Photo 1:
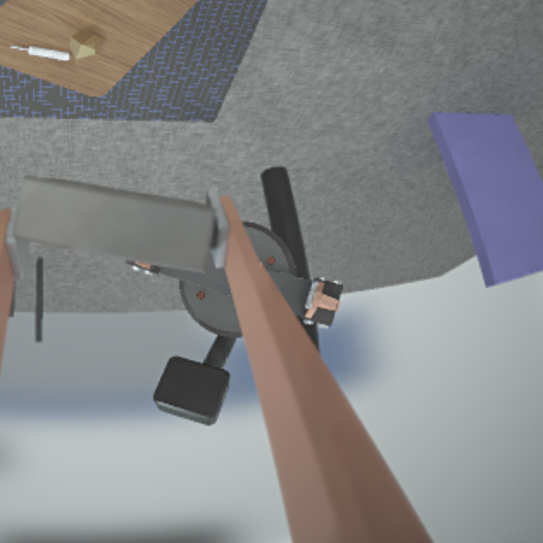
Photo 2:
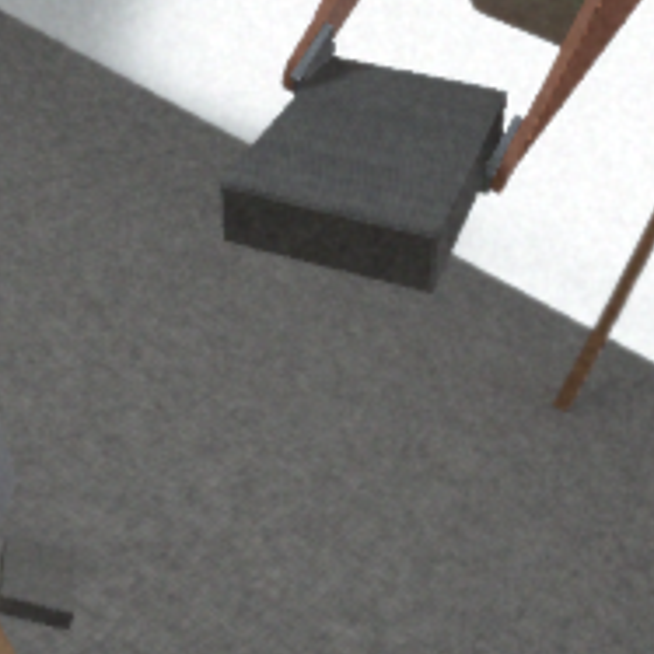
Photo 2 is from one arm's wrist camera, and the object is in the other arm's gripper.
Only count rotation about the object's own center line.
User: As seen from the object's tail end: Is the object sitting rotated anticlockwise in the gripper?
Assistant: no
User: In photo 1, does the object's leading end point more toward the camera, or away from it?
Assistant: away
